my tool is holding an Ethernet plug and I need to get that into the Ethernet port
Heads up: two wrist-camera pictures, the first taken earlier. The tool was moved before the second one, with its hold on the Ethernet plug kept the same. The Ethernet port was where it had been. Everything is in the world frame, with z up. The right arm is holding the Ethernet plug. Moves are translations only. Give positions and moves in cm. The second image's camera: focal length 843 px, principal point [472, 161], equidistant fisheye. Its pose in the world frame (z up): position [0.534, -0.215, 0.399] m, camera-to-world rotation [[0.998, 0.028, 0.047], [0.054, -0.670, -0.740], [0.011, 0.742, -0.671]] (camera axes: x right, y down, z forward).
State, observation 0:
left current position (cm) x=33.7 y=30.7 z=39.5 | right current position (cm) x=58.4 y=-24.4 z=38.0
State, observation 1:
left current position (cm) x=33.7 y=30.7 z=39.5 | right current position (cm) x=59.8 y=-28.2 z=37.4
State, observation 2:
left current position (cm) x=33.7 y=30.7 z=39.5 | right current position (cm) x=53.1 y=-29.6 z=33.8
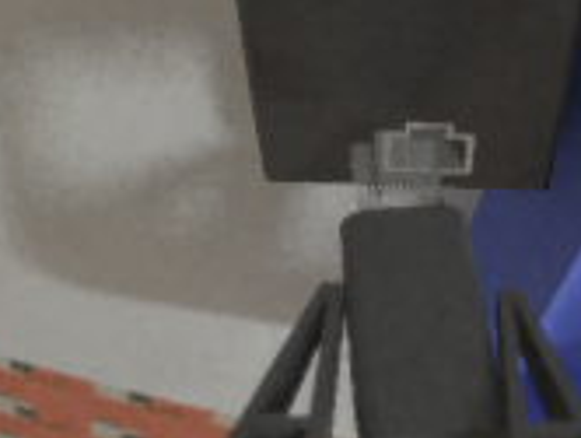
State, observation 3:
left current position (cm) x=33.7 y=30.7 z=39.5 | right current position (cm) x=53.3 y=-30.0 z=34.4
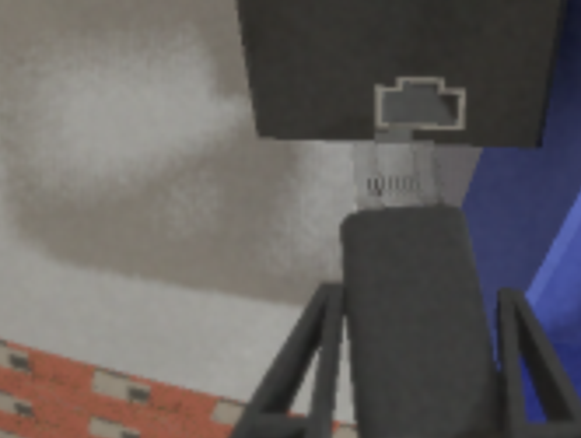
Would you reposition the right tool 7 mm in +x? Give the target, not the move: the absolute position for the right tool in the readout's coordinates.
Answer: x=54.0 y=-30.0 z=34.4
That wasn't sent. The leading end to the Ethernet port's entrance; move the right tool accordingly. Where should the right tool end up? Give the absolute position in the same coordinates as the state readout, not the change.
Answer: x=53.7 y=-30.3 z=33.1
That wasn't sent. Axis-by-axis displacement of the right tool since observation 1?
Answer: x=-6.5 y=-1.8 z=-3.0
